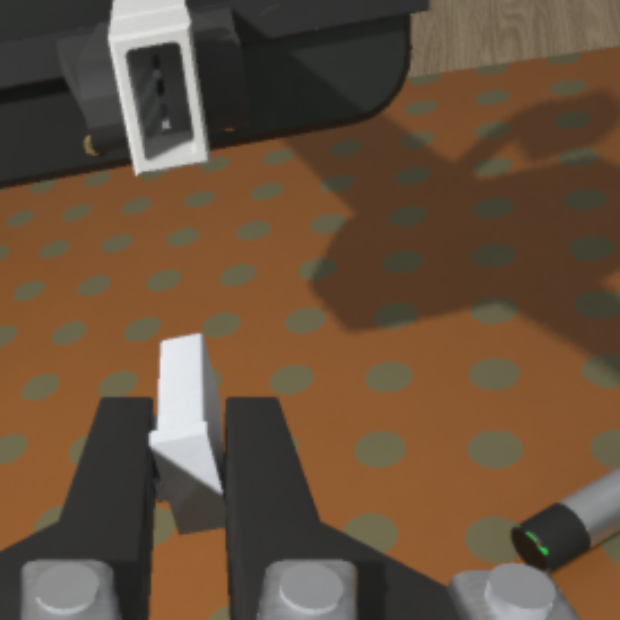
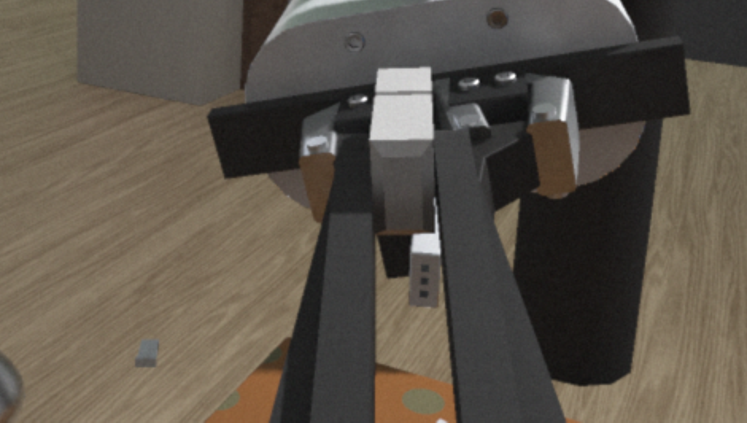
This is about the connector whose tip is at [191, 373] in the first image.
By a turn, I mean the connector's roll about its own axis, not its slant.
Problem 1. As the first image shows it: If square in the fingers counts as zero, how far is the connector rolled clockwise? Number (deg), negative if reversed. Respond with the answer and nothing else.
-13
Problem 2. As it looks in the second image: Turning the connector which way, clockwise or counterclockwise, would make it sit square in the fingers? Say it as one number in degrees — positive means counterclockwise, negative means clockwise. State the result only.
13
